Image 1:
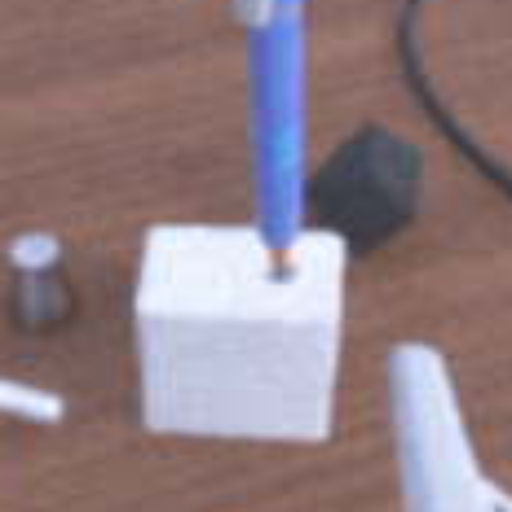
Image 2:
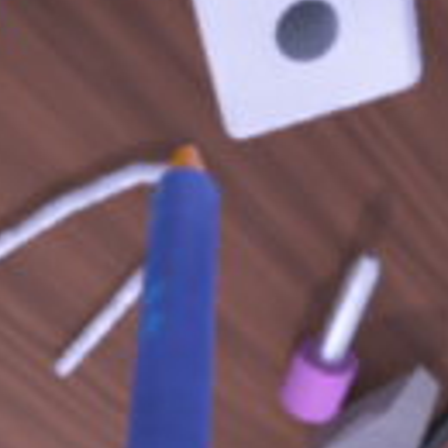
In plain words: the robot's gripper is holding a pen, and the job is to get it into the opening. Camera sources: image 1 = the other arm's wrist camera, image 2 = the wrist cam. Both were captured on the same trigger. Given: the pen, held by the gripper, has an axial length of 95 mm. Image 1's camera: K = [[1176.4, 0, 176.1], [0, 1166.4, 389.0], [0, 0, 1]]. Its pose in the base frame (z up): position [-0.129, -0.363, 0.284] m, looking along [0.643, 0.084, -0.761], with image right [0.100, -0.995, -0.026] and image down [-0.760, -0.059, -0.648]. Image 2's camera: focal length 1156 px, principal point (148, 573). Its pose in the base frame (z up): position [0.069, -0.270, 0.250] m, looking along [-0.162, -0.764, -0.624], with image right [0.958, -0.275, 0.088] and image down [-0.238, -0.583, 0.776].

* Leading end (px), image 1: (279, 275)
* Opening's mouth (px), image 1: (279, 270)
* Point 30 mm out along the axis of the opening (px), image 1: (284, 176)
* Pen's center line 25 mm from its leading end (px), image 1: (277, 200)
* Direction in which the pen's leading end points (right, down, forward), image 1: [0.09, 0.54, 0.84]
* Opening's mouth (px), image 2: (307, 30)
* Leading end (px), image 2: (188, 140)
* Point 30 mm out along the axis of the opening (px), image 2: (346, 139)
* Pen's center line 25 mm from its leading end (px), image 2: (181, 242)
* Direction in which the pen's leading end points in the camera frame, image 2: [0.06, -0.77, 0.63]
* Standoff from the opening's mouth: 18.5 mm
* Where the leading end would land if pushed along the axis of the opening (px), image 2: (175, 74)
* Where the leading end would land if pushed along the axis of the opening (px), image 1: (276, 331)

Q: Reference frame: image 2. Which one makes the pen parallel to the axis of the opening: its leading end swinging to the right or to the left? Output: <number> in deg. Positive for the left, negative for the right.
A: 8

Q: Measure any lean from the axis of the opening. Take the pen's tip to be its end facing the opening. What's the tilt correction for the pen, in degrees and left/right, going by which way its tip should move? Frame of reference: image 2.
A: 8° left

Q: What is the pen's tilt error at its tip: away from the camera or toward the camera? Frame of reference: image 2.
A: The tip is off by 3° away from the camera.

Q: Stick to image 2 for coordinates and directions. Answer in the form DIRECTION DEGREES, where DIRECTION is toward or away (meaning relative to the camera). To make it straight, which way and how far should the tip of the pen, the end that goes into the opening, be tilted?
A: toward 3
